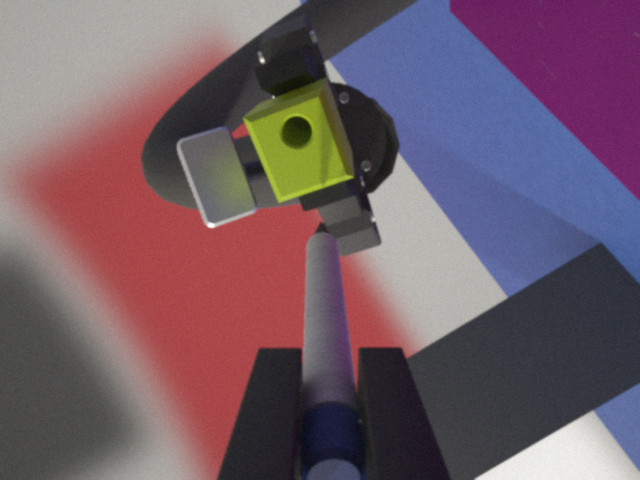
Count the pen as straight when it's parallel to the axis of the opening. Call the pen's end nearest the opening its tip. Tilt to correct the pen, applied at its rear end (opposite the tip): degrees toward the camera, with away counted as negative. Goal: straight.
-2°
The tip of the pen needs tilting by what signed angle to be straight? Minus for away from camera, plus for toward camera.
+2°
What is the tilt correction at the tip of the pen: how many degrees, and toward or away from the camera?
2° toward the camera
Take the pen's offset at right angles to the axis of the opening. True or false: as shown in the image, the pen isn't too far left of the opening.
True
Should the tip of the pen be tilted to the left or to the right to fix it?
The tip should be tilted to the right.
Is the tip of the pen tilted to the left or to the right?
The tip is tilted to the left.
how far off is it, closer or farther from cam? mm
farther, 25.8 mm
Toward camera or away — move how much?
25.8 mm toward the camera.
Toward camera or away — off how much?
25.8 mm away from the camera.
